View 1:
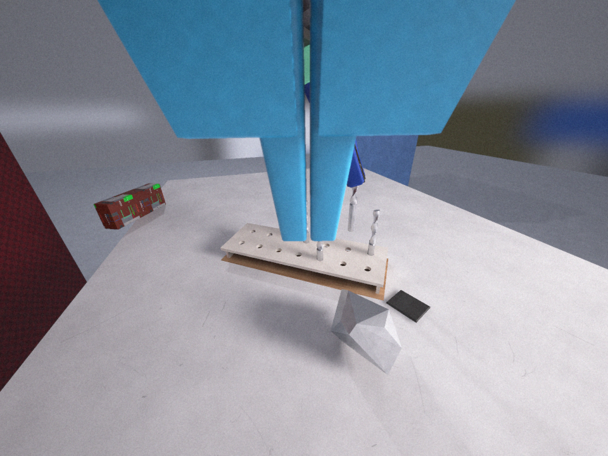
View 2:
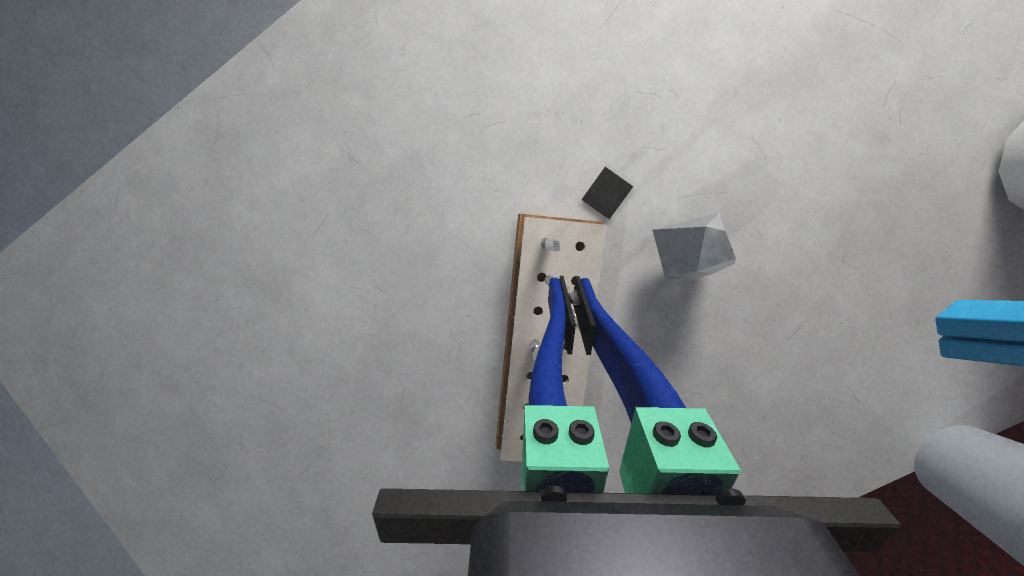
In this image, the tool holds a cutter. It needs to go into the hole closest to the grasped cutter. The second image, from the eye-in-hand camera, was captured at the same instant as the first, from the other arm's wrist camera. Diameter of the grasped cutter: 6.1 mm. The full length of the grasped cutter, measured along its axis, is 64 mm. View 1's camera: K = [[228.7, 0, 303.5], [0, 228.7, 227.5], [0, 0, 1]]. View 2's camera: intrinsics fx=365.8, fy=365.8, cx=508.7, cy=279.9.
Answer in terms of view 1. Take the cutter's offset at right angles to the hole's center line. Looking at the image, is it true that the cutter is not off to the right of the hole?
No
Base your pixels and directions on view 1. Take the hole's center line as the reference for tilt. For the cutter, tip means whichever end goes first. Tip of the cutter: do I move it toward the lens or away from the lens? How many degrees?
Toward the lens, 2°
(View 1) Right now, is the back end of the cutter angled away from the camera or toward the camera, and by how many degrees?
Toward the camera, 2 degrees
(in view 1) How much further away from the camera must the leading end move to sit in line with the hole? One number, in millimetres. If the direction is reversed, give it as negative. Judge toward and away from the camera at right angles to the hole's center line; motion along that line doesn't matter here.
2
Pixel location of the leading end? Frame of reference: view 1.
x=350, y=230
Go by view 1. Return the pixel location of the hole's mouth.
x=347, y=249
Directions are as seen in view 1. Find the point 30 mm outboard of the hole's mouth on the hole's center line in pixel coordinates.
x=349, y=224
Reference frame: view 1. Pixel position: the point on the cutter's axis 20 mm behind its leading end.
x=352, y=212
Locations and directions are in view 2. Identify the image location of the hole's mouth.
x=541, y=277
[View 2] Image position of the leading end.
x=549, y=280
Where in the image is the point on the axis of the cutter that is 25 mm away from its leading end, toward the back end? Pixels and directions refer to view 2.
x=557, y=285
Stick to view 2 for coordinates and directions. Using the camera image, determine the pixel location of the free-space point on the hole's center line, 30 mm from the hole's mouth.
x=547, y=284
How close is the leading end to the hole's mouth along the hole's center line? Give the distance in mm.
25 mm
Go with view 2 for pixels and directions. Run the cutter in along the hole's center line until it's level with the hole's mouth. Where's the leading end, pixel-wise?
x=544, y=275
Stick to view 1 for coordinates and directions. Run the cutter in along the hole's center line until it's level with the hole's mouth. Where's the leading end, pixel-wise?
x=349, y=250
